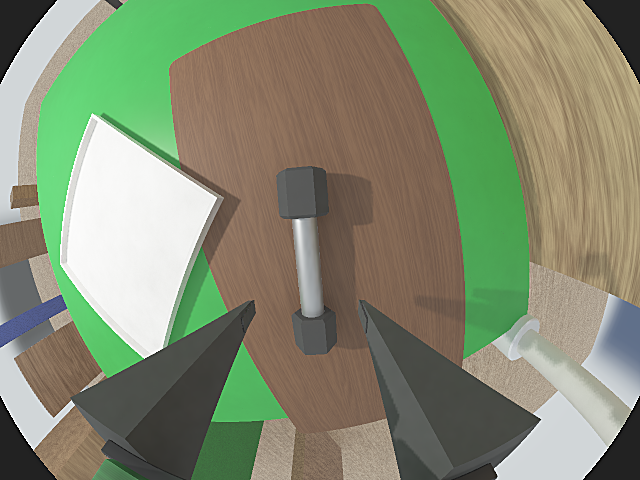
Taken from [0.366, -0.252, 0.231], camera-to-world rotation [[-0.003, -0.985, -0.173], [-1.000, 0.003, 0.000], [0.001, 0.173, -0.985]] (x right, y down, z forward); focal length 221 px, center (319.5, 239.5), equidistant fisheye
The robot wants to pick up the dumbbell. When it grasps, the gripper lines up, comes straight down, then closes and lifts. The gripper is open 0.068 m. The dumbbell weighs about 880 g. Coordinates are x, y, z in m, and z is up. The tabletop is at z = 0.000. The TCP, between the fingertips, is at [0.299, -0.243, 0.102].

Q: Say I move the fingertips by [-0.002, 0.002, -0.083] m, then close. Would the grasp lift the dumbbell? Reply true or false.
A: true

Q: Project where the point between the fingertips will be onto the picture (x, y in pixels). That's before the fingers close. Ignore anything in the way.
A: [308, 271]
